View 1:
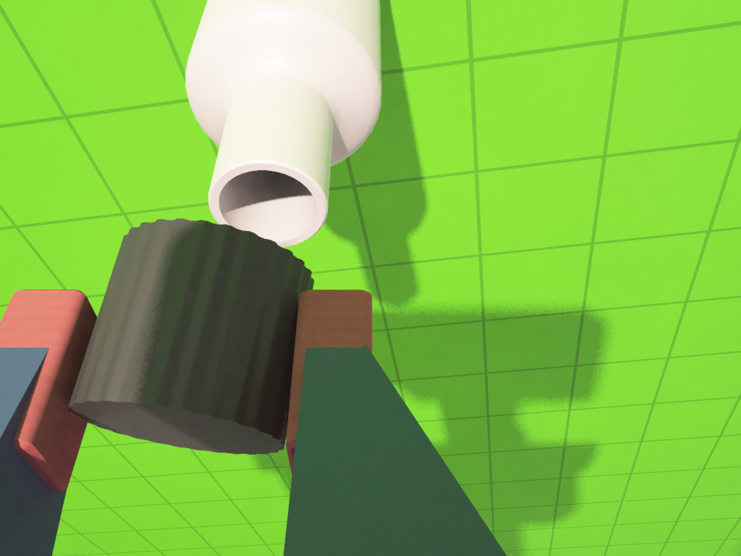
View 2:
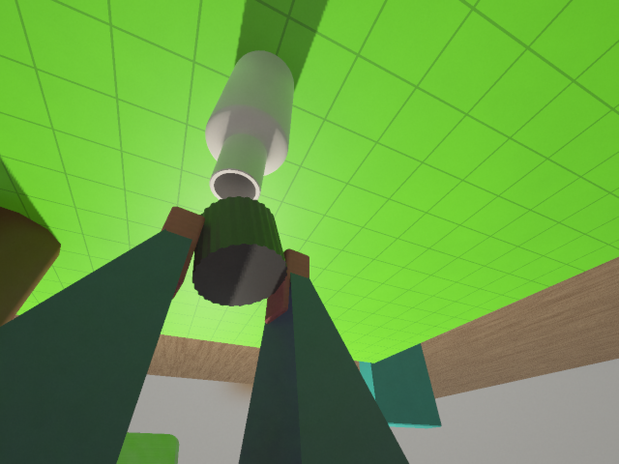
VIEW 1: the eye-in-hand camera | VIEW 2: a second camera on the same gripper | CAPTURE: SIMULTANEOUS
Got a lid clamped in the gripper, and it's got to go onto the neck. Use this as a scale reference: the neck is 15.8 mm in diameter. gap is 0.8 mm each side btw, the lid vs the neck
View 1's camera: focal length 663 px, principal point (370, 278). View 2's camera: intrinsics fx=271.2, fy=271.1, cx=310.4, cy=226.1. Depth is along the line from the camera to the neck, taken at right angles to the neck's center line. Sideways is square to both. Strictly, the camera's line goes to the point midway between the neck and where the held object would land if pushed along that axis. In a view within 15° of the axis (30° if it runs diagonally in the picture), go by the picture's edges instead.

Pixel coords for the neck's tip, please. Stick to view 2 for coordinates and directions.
(235, 189)
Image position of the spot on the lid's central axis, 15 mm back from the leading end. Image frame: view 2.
(241, 265)
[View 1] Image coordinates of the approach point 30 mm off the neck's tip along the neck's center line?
(238, 408)
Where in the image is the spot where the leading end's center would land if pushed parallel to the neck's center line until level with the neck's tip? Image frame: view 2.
(244, 199)
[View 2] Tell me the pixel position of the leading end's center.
(237, 228)
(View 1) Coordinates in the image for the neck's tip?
(268, 208)
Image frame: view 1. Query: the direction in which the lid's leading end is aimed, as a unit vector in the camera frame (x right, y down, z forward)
[0.13, -0.90, 0.42]
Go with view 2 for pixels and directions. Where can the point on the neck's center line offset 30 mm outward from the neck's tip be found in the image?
(212, 272)
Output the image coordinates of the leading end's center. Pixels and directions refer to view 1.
(220, 267)
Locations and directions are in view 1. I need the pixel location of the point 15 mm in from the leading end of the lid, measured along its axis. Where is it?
(189, 391)
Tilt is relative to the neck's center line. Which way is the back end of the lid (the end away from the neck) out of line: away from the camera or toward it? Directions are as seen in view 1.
Away from the camera
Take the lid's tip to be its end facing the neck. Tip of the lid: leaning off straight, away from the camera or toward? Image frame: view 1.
Toward
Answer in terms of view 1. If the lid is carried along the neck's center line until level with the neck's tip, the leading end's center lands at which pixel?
(234, 195)
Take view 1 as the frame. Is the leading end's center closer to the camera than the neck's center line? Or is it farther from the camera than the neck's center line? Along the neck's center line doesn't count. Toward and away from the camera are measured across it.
Closer
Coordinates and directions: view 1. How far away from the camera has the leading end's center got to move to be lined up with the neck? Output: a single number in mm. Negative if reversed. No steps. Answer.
1.1
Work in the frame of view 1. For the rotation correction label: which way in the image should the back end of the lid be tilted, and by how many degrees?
Right, 3°
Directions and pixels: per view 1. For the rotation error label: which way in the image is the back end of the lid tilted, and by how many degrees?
Left, 3°
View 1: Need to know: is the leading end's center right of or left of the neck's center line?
Left
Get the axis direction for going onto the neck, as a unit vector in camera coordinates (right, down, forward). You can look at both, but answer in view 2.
[0.00, -0.76, 0.66]
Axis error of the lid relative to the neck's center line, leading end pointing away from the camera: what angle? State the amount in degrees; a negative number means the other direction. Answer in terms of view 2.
14
